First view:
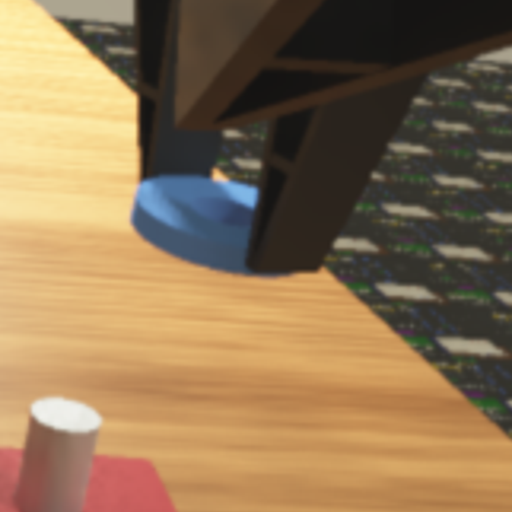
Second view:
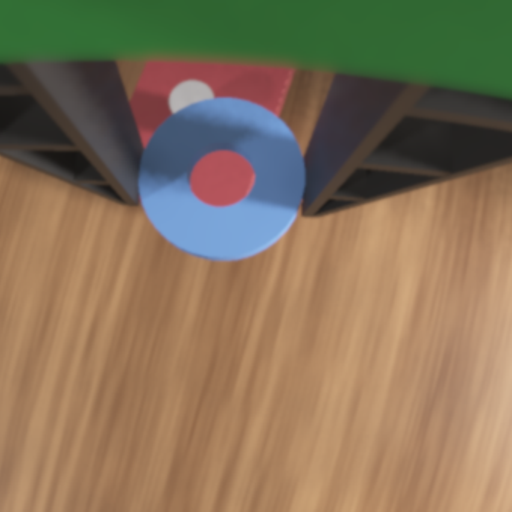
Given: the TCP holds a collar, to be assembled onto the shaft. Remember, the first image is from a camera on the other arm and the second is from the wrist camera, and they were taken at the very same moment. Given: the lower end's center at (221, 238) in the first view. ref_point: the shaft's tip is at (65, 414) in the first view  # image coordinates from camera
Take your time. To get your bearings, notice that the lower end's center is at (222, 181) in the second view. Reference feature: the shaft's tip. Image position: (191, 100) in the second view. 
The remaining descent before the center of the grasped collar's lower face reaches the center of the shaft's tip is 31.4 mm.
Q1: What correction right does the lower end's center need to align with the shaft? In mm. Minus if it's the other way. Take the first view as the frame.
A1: -22.0
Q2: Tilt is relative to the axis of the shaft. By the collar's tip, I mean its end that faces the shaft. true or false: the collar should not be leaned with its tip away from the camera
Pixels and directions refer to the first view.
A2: true
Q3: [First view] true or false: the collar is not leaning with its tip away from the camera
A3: false
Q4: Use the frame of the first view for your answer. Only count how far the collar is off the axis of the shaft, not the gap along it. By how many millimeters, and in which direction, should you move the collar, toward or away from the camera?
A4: 29.2 mm toward the camera
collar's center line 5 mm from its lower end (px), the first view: (227, 215)
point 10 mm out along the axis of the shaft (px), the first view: (75, 367)
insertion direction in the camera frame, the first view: [-0.14, 0.92, 0.37]
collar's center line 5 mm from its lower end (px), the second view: (221, 174)
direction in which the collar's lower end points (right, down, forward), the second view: [0.11, 0.12, 0.99]
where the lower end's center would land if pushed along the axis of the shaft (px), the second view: (225, 212)
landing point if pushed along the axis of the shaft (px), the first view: (188, 381)
